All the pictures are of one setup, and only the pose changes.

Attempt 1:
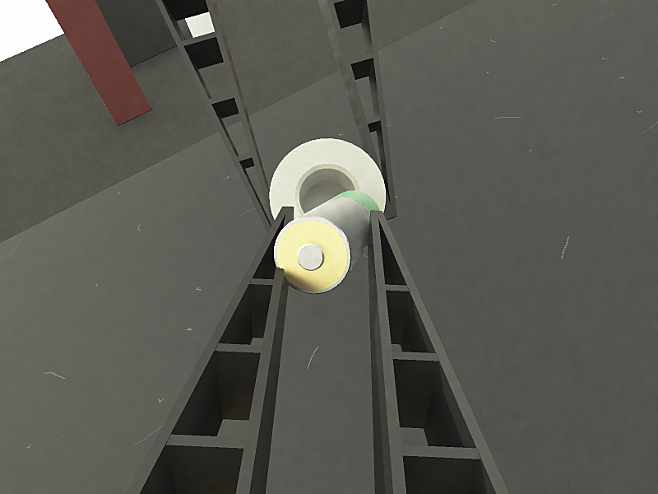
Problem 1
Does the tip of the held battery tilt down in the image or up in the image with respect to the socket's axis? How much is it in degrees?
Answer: Up, 13.6 degrees

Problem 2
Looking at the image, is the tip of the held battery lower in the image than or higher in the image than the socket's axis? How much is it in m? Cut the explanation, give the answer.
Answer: Lower, 0.0060 m

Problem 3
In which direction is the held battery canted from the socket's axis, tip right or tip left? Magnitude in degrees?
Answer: Right, 11.3 degrees

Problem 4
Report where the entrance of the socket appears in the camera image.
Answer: (327, 196)

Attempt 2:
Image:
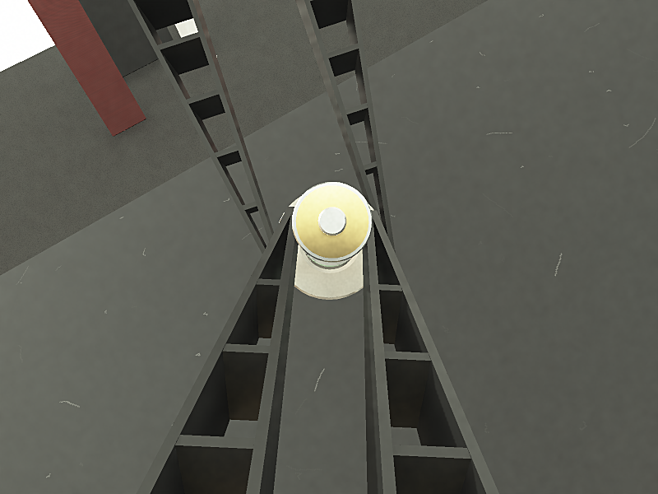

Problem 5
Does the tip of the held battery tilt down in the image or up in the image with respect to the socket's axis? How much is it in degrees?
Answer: Up, 0.1 degrees

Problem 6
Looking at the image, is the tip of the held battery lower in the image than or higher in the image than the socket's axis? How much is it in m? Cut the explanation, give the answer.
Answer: 0.0000 m

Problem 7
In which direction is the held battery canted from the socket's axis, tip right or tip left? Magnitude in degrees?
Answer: 0.0 degrees

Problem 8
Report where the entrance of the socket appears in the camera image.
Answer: (329, 242)

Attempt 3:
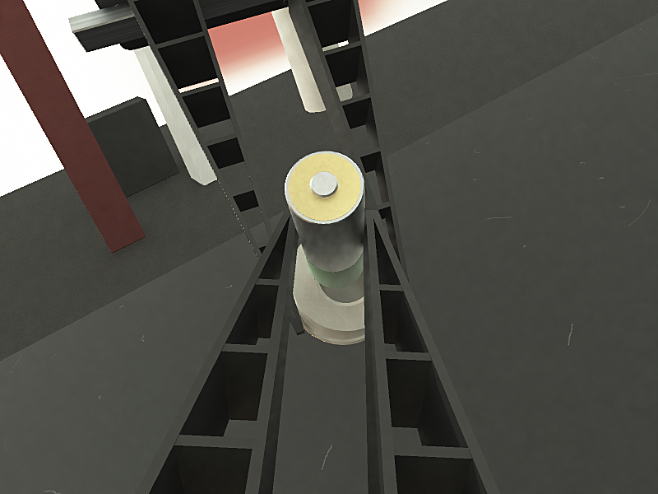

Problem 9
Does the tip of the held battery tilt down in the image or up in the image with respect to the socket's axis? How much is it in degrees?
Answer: Down, 2.1 degrees

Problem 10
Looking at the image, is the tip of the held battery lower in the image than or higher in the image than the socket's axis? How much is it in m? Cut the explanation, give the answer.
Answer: Higher, 0.0010 m

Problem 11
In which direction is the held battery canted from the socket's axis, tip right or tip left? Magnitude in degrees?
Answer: Right, 4.0 degrees

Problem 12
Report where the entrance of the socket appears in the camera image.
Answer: (345, 275)

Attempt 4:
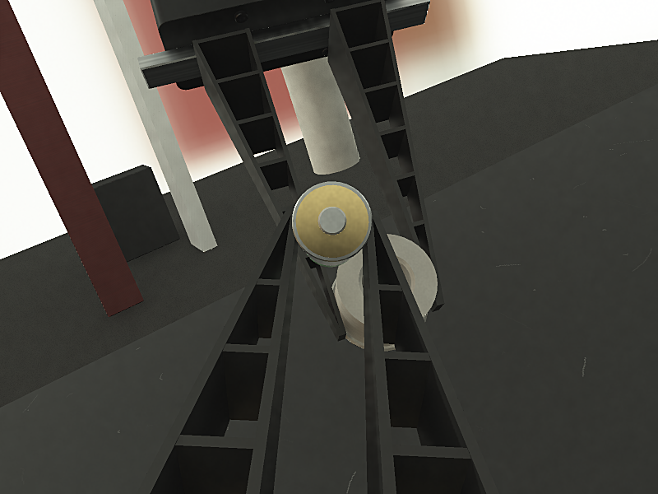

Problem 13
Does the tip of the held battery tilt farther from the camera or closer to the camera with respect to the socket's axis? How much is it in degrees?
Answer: Farther, 18.7 degrees

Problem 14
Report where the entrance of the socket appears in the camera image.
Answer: (387, 280)

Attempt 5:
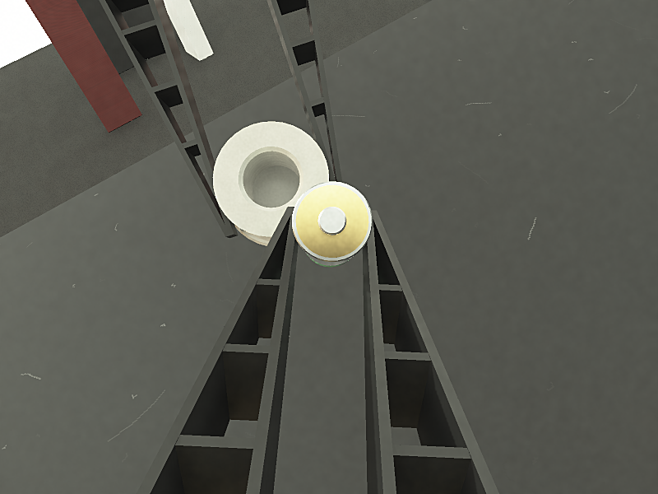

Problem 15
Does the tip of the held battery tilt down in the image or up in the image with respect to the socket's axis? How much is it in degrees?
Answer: 0.0 degrees

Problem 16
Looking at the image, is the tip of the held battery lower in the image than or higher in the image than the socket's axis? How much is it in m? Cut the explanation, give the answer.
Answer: Lower, 0.0163 m

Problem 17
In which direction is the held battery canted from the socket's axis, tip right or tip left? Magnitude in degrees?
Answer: 0.0 degrees

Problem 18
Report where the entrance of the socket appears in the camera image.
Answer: (271, 178)

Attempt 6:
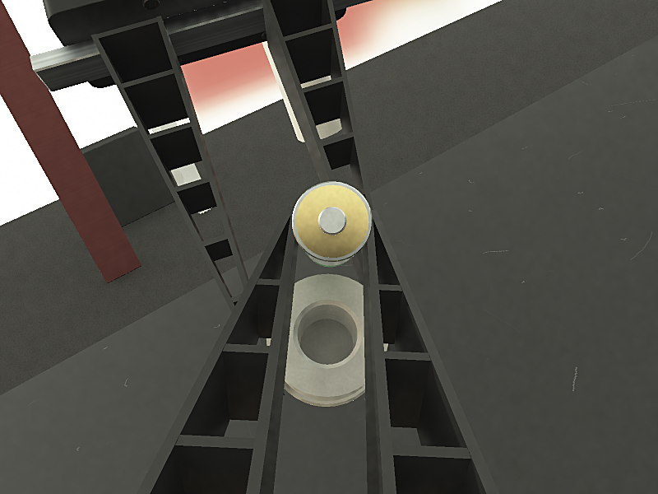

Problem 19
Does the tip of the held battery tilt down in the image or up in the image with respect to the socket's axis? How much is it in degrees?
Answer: Up, 14.3 degrees

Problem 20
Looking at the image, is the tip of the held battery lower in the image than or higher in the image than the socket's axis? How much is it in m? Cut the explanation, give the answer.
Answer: Higher, 0.0242 m

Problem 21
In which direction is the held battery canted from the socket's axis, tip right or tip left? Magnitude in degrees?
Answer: Right, 0.5 degrees

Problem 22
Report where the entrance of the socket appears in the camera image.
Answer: (327, 333)

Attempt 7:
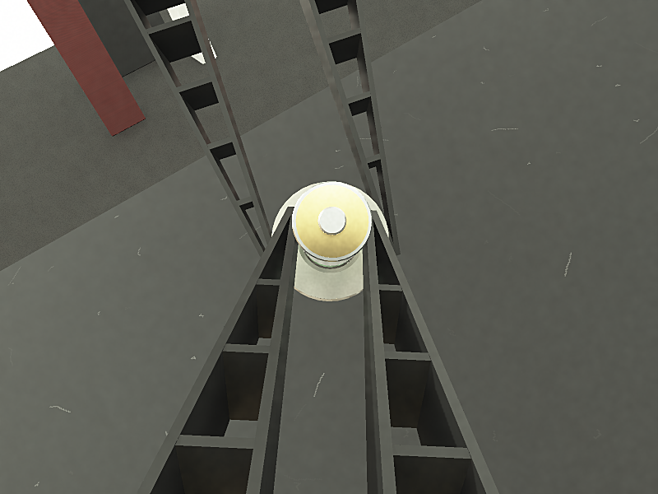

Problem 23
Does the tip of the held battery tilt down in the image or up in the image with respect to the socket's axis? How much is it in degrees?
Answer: 0.0 degrees

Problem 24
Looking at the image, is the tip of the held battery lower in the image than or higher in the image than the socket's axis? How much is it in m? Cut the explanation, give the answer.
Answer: 0.0000 m

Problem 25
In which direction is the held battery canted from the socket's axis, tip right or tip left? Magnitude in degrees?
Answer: 0.0 degrees

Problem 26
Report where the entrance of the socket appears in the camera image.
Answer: (330, 240)

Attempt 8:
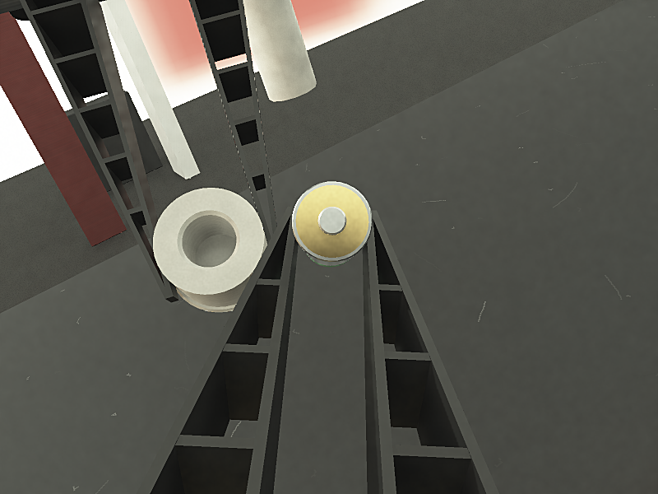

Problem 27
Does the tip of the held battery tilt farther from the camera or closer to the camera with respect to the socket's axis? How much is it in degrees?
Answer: Farther, 10.6 degrees

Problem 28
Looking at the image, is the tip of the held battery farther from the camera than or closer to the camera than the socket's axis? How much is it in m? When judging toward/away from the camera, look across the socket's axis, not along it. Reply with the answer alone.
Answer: Closer, 0.0118 m

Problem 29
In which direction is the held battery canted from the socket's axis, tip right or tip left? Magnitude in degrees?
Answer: Right, 4.6 degrees

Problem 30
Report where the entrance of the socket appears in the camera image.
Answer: (208, 239)
